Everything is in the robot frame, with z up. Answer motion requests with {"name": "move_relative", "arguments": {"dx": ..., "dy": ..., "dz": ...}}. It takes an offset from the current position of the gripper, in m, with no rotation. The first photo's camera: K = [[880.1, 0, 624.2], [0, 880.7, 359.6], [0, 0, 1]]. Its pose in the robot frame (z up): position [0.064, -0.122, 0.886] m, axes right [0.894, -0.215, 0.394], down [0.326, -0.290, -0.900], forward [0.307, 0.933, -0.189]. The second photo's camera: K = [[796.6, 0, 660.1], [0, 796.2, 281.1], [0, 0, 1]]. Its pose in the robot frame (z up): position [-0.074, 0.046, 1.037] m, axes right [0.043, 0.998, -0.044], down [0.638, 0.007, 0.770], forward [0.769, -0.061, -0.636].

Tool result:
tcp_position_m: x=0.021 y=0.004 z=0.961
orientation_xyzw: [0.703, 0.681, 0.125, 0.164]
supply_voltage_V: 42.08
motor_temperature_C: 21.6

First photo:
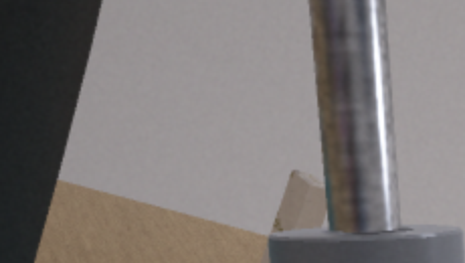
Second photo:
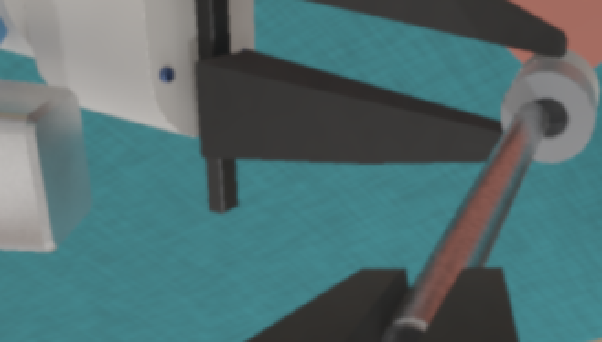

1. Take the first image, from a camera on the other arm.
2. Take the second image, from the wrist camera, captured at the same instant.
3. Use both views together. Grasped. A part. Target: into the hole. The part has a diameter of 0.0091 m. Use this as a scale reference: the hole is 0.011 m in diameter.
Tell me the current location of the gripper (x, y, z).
x=0.021 y=0.004 z=0.961
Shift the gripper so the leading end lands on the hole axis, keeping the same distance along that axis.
{"name": "move_relative", "arguments": {"dx": 0.000, "dy": 0.004, "dz": 0.000}}
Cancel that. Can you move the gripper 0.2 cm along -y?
{"name": "move_relative", "arguments": {"dx": 0.000, "dy": -0.002, "dz": 0.000}}
